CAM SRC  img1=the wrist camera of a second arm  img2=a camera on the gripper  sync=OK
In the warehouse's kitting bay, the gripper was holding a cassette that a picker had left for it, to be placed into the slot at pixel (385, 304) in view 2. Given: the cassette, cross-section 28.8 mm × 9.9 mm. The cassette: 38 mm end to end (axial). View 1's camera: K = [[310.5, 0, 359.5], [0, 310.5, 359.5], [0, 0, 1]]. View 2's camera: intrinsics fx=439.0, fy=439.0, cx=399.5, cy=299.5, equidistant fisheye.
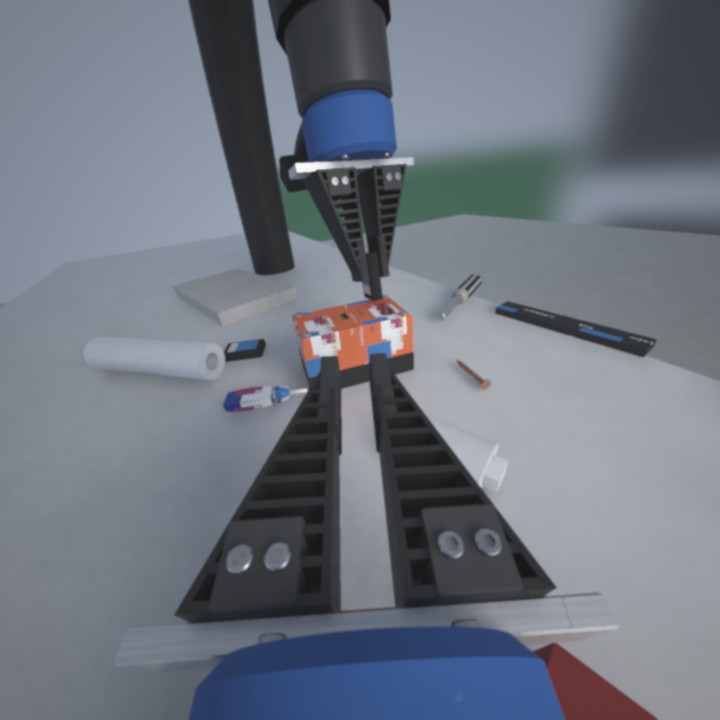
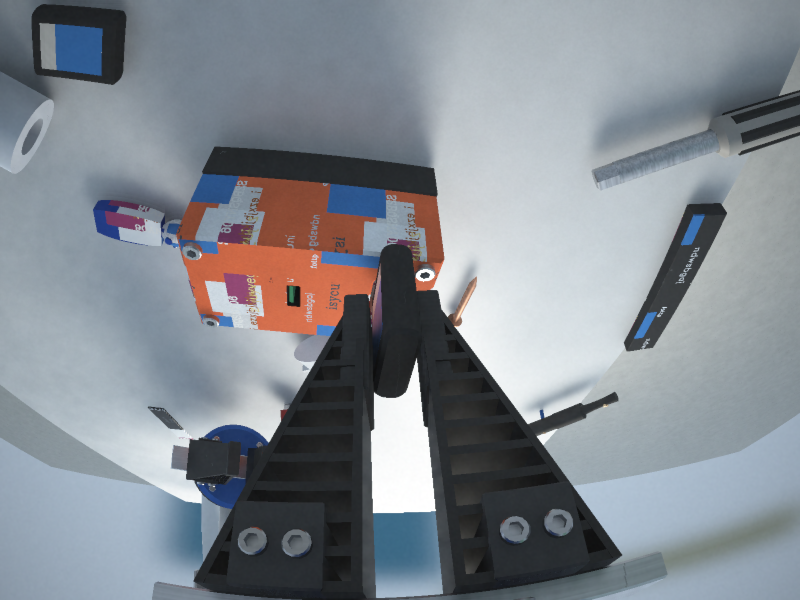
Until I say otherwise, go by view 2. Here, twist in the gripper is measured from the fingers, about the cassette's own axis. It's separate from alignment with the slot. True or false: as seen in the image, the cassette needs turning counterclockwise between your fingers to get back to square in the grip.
True
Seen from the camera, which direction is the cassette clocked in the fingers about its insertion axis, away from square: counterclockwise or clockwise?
clockwise
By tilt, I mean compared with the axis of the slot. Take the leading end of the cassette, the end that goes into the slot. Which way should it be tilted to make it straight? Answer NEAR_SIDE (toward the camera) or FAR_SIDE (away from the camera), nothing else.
NEAR_SIDE
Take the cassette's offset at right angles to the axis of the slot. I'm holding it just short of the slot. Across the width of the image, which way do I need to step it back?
To the left.
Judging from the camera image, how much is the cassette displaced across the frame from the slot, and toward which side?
2.1 mm toward the right
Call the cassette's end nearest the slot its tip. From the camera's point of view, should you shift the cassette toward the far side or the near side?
The far side
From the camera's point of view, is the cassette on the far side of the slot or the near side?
The near side
